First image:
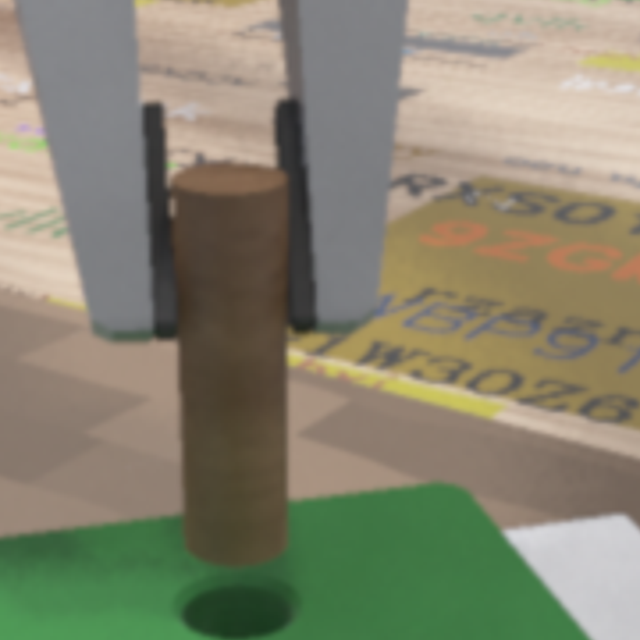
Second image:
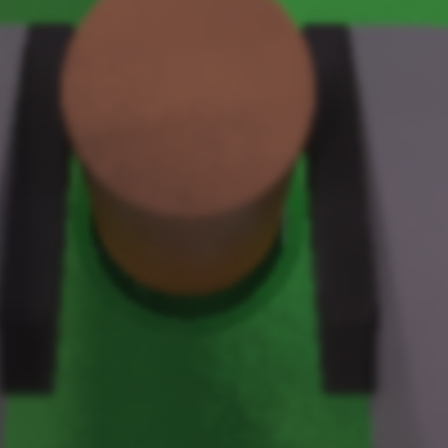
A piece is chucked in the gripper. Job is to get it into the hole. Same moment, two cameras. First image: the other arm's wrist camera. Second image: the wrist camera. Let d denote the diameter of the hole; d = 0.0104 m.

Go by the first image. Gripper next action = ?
It's lined up and straight, so slide it straight in.
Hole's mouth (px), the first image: (237, 605)
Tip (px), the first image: (236, 541)
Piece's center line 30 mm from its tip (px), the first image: (229, 219)
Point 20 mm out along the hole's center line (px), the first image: (233, 406)
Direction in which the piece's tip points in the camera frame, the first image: [0.00, 0.89, 0.45]
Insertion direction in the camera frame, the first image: [0.00, 0.89, 0.45]
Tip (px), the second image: (188, 196)
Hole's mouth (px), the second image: (188, 215)
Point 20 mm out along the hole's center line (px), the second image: (188, 164)
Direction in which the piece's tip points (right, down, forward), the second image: [0.00, 0.33, 0.94]
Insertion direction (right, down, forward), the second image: [0.00, 0.33, 0.94]
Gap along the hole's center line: 7 mm
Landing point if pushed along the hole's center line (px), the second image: (188, 212)
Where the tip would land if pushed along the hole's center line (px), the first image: (237, 606)
